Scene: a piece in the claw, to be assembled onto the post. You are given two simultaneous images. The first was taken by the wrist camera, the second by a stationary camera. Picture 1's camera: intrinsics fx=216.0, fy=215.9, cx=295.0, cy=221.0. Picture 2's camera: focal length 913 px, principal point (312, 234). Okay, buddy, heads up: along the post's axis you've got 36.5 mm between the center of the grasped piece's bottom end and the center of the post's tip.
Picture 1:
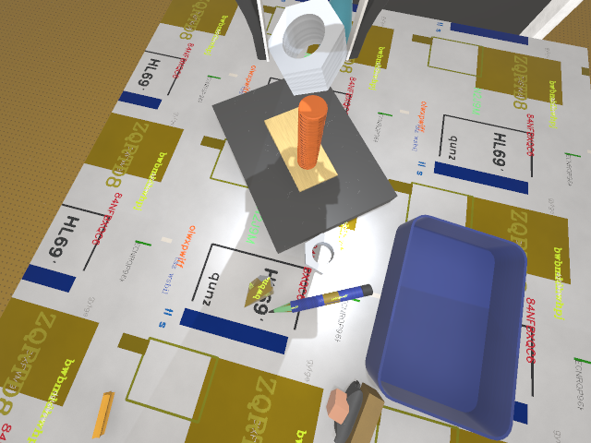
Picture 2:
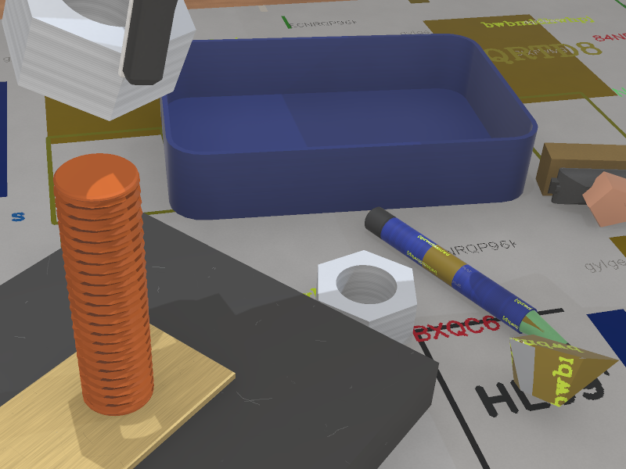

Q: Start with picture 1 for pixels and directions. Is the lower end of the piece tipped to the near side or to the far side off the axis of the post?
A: Far side

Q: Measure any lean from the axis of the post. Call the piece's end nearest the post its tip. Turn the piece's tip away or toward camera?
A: toward

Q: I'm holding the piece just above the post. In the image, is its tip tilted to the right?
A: Yes

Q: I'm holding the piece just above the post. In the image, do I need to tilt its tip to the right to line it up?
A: No
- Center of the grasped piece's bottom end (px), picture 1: (312, 63)
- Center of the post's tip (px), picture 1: (313, 106)
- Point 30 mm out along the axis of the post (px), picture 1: (316, 72)
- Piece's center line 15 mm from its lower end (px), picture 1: (305, 44)
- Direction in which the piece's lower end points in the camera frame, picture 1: [0.31, 0.03, 0.95]
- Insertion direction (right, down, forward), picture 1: [0.00, 0.24, 0.97]
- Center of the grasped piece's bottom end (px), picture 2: (88, 58)
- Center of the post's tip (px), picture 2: (95, 174)
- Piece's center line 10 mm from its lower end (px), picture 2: (97, 26)
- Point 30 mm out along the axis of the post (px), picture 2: (85, 75)
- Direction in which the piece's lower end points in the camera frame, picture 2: [-0.38, 0.62, 0.69]
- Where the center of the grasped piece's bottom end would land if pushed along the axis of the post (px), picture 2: (101, 180)
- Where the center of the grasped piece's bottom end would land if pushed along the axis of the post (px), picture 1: (308, 106)
